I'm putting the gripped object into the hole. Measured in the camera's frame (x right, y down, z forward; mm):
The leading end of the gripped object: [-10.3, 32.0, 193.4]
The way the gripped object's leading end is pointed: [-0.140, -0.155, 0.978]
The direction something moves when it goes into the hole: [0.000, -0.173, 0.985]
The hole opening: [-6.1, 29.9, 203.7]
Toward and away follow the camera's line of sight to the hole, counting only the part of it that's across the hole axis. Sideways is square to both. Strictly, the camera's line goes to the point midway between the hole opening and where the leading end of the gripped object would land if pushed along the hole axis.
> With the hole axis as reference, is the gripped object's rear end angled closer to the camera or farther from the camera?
Closer

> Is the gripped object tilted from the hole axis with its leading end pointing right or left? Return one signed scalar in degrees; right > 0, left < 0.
-7.9

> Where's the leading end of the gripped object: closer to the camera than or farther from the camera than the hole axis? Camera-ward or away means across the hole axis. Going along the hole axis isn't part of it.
Farther

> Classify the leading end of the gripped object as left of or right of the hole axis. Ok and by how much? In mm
Left, 4.1 mm
